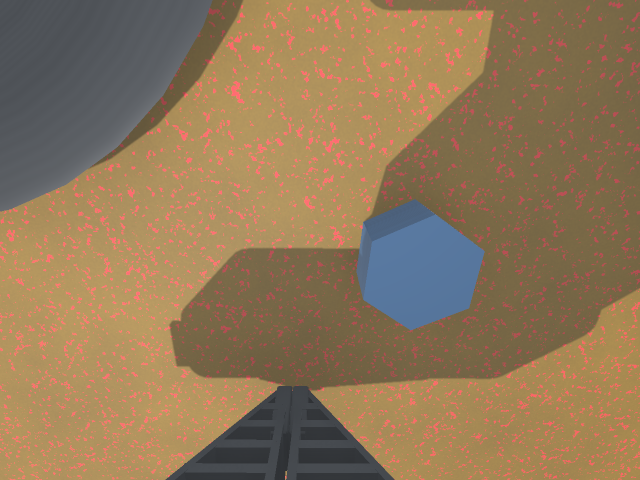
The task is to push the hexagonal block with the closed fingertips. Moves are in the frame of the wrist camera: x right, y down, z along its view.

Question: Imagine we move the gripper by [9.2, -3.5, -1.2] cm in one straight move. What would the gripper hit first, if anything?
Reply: Nothing
